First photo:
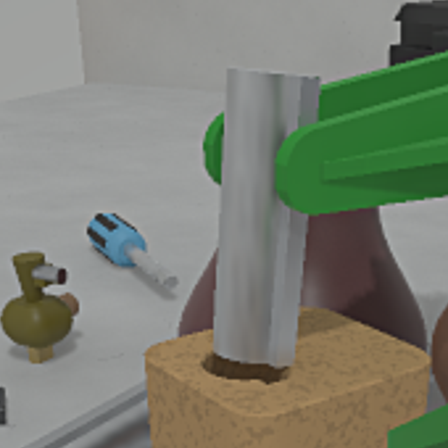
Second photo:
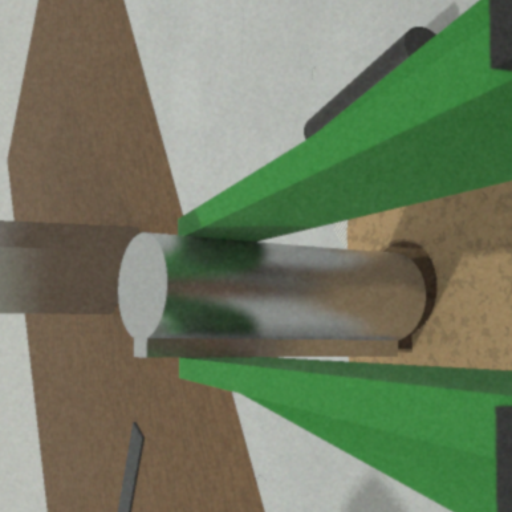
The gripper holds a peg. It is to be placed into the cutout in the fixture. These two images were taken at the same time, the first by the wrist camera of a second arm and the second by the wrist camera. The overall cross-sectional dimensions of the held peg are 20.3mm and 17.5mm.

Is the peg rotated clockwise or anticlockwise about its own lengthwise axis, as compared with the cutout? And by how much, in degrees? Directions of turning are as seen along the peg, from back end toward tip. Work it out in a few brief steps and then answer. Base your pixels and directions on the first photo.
Across its tip, its midline runs from (219, 355) to (283, 346)
Matched to the cutout, that would run from (219, 355) to (283, 346)
So it's rolled about 0°
So: 0°

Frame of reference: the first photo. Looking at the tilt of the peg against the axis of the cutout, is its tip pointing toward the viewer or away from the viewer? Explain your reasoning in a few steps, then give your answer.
If it were straight, the peg would be seen about 68° from end-on
It's seen about 73° from end-on
Its back end leans 73 - 68 = 5° away from the viewer, so its tip points toward the viewer
So: Toward

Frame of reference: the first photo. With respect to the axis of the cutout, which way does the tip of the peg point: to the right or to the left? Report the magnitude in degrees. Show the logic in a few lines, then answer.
Tip at (252, 350)
50 mm back along its center line: (271, 97)
If it were straight, that would be at (250, 98)
The difference has a component of 21.0 px to the right
At about 5.28 px/mm, that's 21.0 / 5.28 = 4.0 mm
Its back end leans asin(4.0 / 50) = 5° that way, so its tip points to the left
So: Left, 5°

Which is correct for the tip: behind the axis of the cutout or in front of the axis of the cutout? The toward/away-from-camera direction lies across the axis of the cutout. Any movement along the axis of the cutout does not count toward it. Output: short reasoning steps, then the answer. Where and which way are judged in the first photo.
The first photo: tip at (252, 350), cutout at (245, 362)
The second photo: tip at (388, 297), cutout at (398, 288)
Let g be the gap along the axis, d the offset away from the first photo's camera, and s the offset to the right in the first photo
s ≈ 1.6 mm
In the first photo it looks 2.5 mm out along the axis: 0.92 g + 0.38 d = 2.5
In the second photo it looks 1.8 mm across the axis (down is positive): -0.86 d + 0.52 s = 1.8
Solving: g = 3.2 mm, d = -1.1 mm
So: In front
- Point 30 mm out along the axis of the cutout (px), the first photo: (243, 222)
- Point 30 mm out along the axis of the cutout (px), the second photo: (265, 285)
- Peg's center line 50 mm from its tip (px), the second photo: (164, 287)
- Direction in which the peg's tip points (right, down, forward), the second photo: [0.91, 0.02, 0.41]
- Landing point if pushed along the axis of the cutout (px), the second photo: (401, 297)
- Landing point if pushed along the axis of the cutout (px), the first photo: (252, 364)
